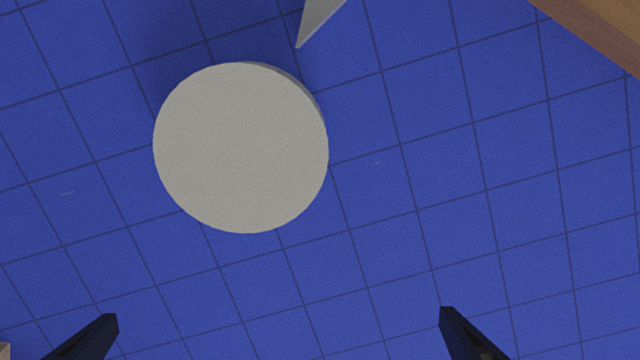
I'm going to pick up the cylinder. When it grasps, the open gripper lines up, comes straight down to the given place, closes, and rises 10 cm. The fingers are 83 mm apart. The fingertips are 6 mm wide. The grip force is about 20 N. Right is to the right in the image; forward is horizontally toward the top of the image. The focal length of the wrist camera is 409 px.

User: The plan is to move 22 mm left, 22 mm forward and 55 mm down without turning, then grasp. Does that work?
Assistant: Yes

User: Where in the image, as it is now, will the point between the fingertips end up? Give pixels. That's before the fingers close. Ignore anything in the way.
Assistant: (228, 176)

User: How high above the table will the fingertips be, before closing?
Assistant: 14 mm
